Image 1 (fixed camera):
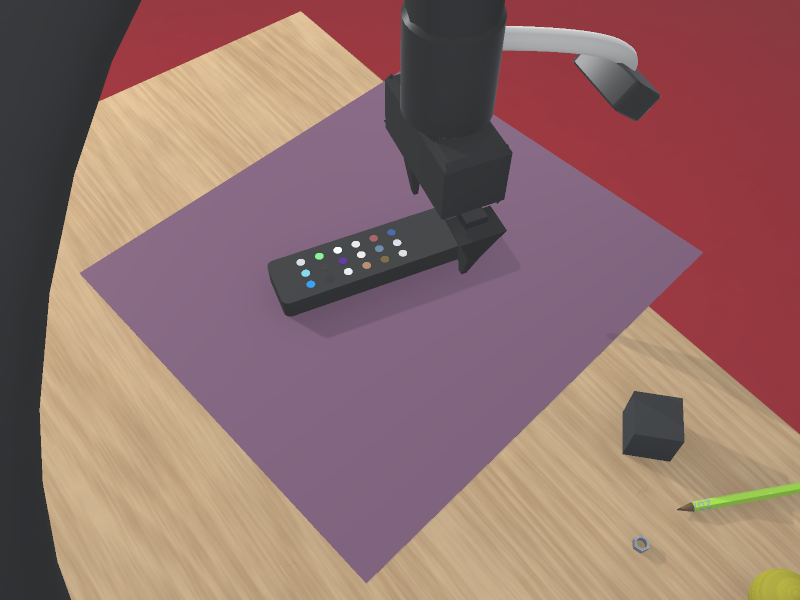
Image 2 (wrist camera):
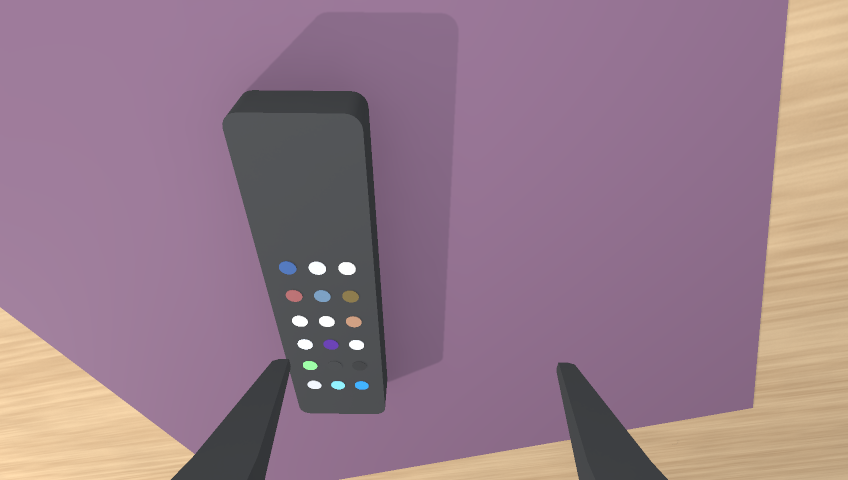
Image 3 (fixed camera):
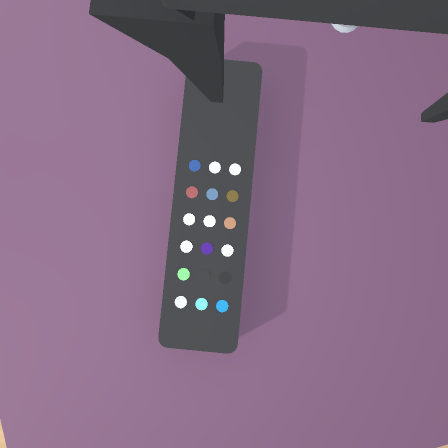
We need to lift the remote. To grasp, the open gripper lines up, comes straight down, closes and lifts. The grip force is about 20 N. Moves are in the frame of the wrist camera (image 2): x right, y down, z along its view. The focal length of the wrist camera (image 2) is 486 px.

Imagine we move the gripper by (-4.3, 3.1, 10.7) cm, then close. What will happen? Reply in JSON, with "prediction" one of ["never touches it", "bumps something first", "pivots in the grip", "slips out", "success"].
{"prediction": "success"}

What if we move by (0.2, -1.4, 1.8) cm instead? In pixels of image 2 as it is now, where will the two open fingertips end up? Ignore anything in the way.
(310, 306) and (547, 309)

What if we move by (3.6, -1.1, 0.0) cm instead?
(412, 325) and (680, 328)
